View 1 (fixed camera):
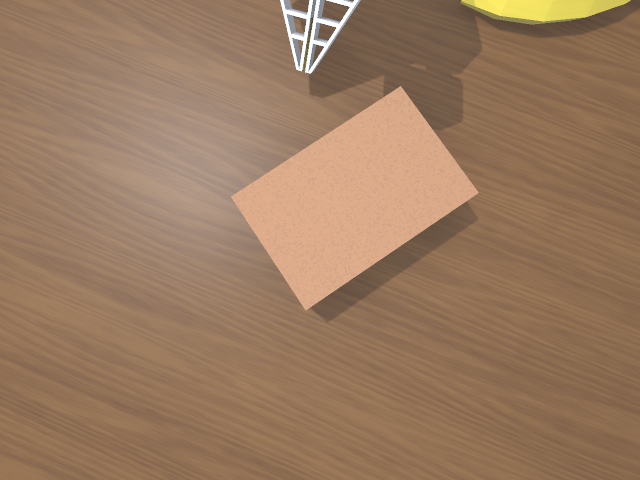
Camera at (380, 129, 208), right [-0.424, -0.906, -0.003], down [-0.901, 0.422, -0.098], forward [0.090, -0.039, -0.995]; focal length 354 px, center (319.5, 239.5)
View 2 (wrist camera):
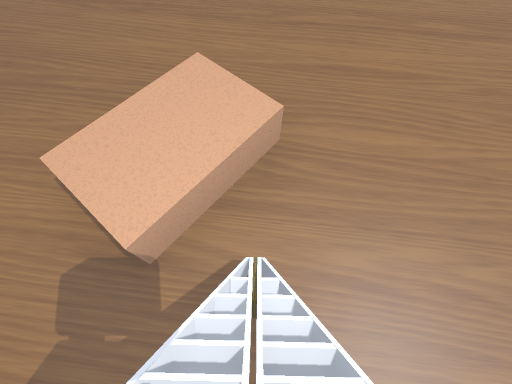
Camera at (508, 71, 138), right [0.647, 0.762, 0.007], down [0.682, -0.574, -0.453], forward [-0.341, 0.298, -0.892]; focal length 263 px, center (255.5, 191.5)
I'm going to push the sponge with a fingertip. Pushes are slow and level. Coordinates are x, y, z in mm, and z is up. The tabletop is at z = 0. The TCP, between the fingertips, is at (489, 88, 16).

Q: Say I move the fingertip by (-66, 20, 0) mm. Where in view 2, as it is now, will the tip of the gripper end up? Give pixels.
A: (207, 150)

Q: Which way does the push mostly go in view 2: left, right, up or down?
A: up

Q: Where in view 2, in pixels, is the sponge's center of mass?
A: (176, 147)

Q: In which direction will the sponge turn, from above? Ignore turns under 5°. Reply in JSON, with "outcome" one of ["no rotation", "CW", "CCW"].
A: {"outcome": "CCW"}

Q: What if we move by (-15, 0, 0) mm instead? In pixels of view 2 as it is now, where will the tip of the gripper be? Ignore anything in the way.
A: (234, 239)
